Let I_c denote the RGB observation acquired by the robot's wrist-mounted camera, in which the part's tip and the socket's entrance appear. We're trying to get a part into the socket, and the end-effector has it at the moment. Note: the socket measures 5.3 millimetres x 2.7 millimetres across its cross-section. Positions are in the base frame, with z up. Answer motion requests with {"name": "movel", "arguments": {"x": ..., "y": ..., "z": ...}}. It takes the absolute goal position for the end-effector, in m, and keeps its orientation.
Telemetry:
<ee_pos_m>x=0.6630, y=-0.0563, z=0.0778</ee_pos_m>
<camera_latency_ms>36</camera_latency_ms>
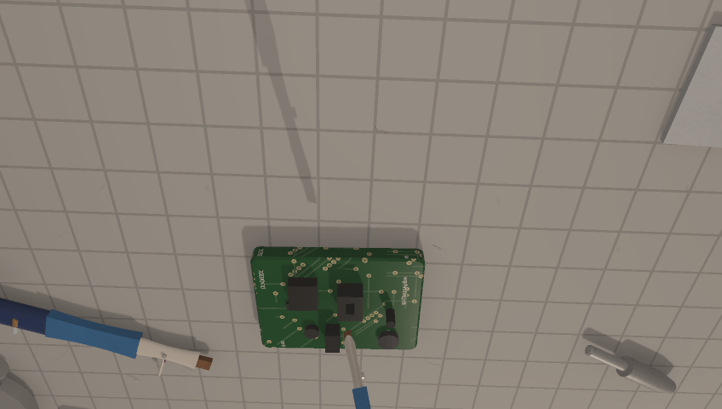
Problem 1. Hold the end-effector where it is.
{"name": "movel", "arguments": {"x": 0.6630, "y": -0.0563, "z": 0.0778}}
